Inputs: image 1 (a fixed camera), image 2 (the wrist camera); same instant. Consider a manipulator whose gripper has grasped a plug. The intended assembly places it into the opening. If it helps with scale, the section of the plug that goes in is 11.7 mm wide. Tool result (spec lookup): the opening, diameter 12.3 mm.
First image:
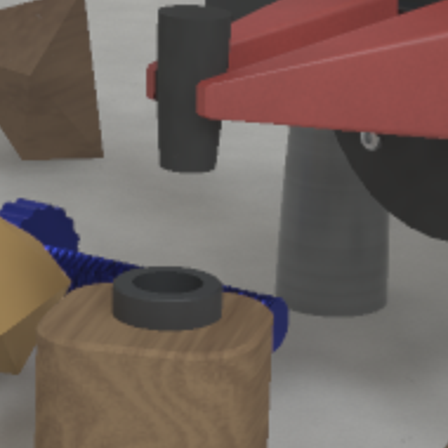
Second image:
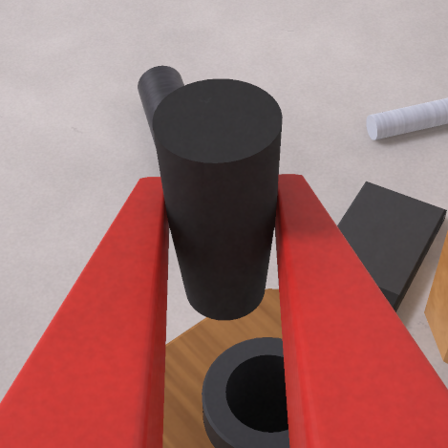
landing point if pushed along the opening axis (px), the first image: (183, 292)
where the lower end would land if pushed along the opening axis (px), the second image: (227, 386)
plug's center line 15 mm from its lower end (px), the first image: (191, 78)
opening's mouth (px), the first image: (167, 282)
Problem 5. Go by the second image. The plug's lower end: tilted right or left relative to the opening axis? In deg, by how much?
right, 1°
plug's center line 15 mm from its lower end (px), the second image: (221, 201)
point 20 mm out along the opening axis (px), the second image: (273, 305)
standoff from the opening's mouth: 22.3 mm
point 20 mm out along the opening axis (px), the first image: (171, 170)
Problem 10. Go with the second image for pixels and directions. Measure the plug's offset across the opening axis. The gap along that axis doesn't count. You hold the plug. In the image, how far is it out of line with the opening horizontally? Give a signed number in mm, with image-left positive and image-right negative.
+5.9 mm
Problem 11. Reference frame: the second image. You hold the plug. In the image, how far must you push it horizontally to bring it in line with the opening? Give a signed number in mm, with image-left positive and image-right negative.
-5.9 mm
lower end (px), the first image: (187, 165)
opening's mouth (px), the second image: (269, 392)
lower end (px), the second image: (225, 287)
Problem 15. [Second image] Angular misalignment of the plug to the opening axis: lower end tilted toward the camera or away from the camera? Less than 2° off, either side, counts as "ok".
ok
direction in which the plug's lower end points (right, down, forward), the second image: [0.05, 0.68, 0.73]
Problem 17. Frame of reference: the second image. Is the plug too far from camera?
Yes
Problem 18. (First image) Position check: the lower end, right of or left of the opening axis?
right
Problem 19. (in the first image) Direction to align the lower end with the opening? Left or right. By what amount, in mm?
left, 2.7 mm
